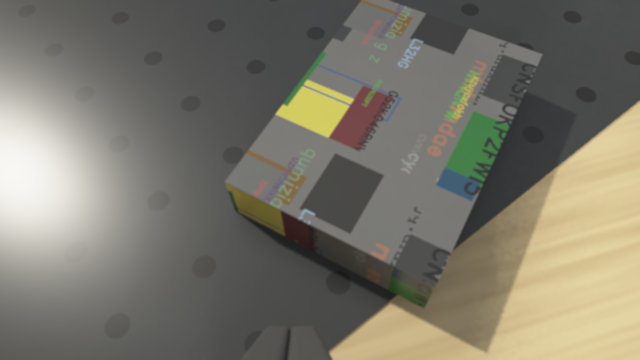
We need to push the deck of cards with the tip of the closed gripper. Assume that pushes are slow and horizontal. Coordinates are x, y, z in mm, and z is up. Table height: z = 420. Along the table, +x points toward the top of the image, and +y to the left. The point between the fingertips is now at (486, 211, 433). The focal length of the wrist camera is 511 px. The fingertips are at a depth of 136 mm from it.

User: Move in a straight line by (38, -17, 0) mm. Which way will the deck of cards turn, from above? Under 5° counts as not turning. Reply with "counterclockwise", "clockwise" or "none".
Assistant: none

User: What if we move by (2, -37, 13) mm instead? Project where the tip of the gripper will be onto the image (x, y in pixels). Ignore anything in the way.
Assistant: (437, 323)

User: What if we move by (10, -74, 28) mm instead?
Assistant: (608, 265)
